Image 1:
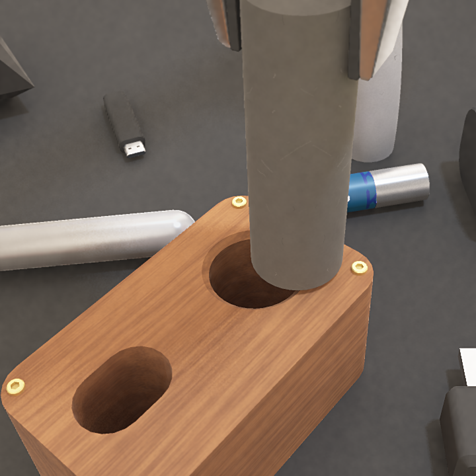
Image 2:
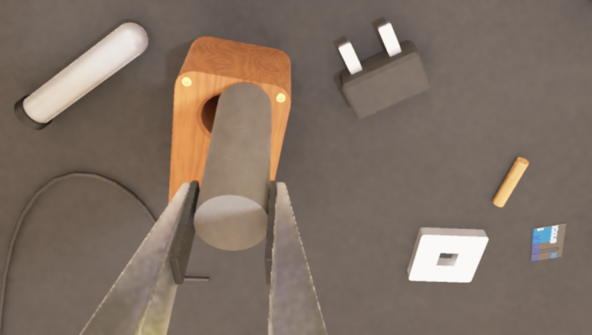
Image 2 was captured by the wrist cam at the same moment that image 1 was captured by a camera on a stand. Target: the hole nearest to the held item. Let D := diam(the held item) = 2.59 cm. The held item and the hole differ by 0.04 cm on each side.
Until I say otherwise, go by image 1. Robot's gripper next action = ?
Shift the held item 11.8 mm left and 2.4 mm to the near side. Then slide it straight in.
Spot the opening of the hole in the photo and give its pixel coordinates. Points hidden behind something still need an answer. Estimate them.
[255, 267]
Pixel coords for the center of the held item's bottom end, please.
[296, 255]
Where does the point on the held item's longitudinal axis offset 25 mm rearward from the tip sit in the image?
[298, 189]
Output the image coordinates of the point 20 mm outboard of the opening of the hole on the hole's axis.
[251, 216]
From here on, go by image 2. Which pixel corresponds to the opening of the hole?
[227, 119]
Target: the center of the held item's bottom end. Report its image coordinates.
[244, 107]
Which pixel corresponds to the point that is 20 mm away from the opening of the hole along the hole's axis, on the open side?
[223, 141]
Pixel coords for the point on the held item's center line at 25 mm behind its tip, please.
[241, 135]
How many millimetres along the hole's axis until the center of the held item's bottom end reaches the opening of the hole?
2.0 mm
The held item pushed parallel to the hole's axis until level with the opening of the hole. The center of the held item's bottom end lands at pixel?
[245, 105]
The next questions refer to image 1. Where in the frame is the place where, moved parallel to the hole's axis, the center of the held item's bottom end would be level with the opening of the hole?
[296, 259]
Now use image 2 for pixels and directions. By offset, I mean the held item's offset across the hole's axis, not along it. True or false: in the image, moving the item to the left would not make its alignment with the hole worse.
True
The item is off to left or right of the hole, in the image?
Right
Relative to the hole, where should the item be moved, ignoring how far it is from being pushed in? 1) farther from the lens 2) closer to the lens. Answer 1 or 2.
1
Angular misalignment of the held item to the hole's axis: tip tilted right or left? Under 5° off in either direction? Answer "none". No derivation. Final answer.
none
